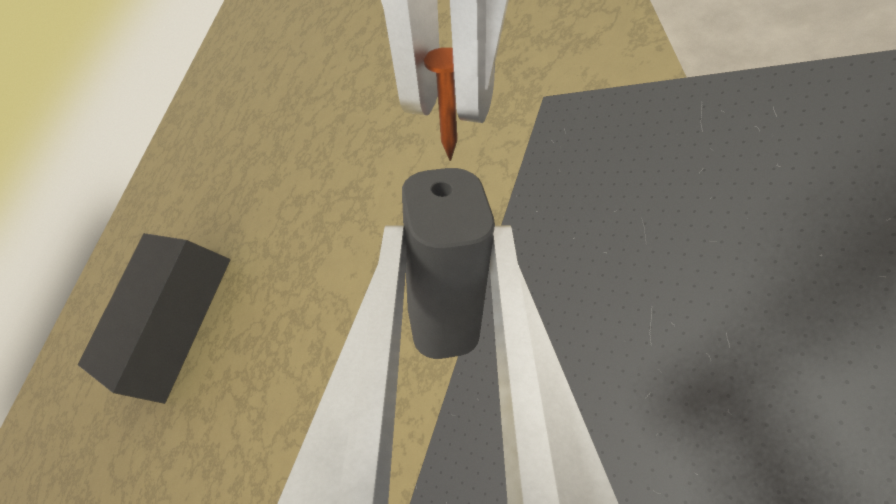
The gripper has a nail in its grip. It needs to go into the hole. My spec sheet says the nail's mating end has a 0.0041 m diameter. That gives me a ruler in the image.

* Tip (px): [450, 160]
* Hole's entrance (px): [441, 188]
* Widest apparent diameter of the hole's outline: 21 px
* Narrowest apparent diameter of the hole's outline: 14 px
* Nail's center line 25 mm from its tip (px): [445, 69]
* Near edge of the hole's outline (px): [441, 196]
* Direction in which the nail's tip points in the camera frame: [0.05, 0.66, 0.75]
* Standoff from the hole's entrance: 10.3 mm
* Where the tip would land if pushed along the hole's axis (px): [449, 190]
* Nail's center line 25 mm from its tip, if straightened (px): [453, 70]
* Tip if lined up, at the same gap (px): [442, 158]

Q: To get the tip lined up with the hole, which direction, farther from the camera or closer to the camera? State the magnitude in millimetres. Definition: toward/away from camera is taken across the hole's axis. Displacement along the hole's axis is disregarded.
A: Farther, 0.4 mm

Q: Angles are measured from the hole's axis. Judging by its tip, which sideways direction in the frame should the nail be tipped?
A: Left

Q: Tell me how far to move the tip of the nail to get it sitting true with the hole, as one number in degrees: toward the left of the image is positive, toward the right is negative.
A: 4°

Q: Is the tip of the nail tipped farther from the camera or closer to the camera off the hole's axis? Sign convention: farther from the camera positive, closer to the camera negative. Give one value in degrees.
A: -1
